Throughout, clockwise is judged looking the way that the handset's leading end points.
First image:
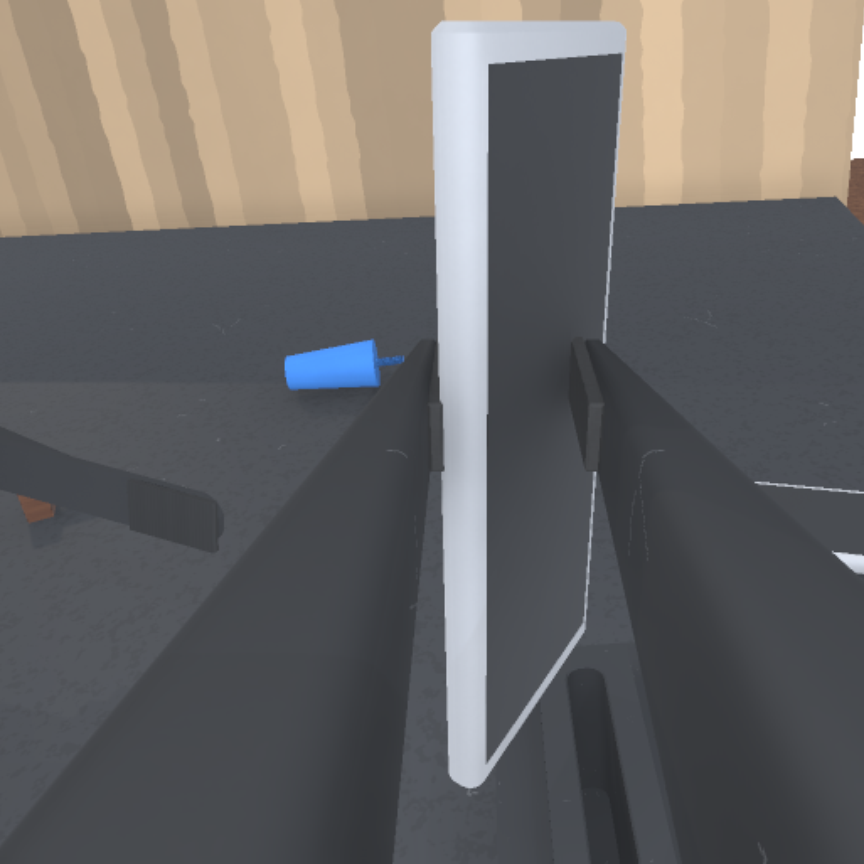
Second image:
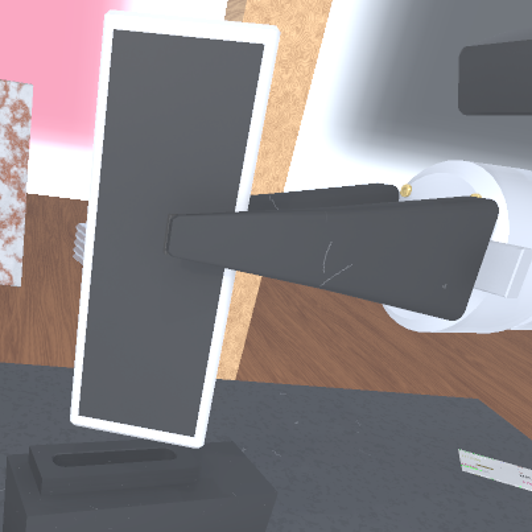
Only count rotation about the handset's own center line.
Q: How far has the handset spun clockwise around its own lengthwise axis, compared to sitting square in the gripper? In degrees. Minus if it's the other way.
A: 31
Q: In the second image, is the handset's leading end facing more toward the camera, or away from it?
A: Away
